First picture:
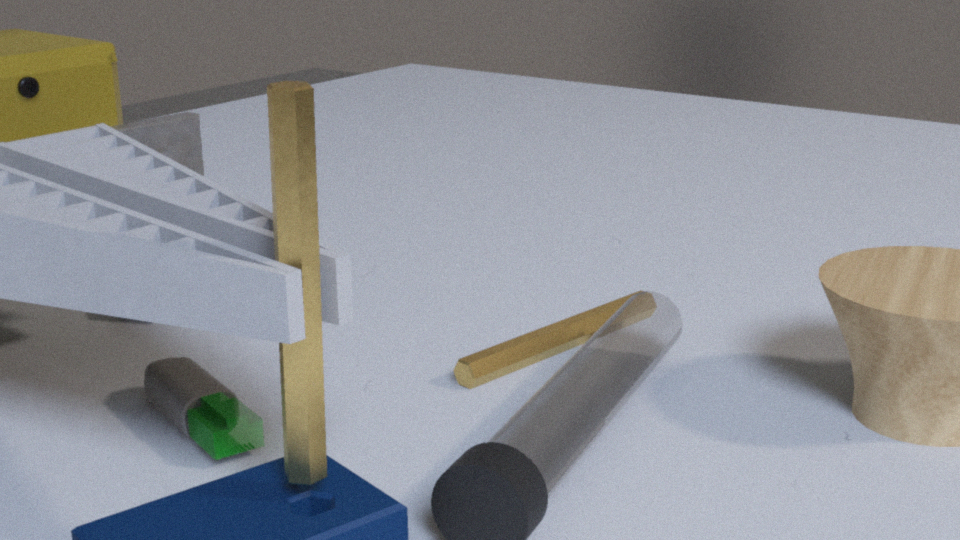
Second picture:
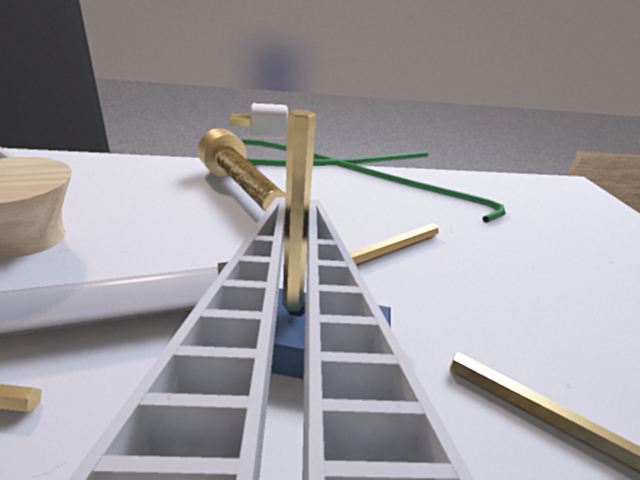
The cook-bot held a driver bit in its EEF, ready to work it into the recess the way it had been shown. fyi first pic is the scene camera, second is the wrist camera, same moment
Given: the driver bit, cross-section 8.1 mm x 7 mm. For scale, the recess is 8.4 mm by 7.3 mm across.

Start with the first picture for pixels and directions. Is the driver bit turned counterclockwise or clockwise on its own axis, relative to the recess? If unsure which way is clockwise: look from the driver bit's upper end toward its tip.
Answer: counterclockwise

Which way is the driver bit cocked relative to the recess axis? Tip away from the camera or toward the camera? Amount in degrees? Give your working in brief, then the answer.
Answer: If it were straight, the driver bit would be seen about 63° from end-on
It's seen about 62° from end-on
Its upper end leans 63 - 62 = 1° toward the camera, so its tip points away from the camera
Answer: away, 1 degree

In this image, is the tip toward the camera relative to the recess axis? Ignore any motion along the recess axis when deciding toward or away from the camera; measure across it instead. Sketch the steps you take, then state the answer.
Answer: The first picture: tip at (306, 476), recess at (310, 503)
The second picture: tip at (292, 305), recess at (296, 308)
Let g be the gap along the axis, d the offset away from the first picture's camera, and s the offset to the right in the first picture
s ≈ -0.5 mm
In the first picture it looks 4.8 mm out along the axis: 0.88 g + 0.48 d = 4.8
In the second picture it looks 0.9 mm out along the axis: 0.74 g - 0.52 d + 0.42 s = 0.9
Solving: g = 3.7 mm, d = 3.2 mm
Answer: no

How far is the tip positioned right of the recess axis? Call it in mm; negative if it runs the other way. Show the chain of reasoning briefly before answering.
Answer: Tip at (306, 476), recess at (310, 503)
Gap along the axis ≈ 3.8 mm
Pushed straight in, it lands at (307, 495)
Its miss has a component of 2.8 px left
Scale that way ≈ 5.54 px/mm
Offset = 2.8 / 5.54 = 0.5 mm
Answer: -0.5
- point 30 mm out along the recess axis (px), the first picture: (300, 349)
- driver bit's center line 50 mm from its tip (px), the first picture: (295, 213)
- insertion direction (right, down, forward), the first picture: [0.02, 0.95, 0.32]
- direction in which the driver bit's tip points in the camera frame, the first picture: [-0.01, 0.95, 0.32]
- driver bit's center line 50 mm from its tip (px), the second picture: (298, 183)
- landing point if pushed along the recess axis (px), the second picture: (292, 313)

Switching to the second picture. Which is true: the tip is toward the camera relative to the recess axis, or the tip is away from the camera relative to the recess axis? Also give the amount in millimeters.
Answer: toward, 2.7 mm

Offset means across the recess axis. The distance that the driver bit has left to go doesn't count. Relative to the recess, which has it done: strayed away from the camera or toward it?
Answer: toward

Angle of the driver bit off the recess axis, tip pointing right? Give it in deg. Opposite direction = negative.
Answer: 1
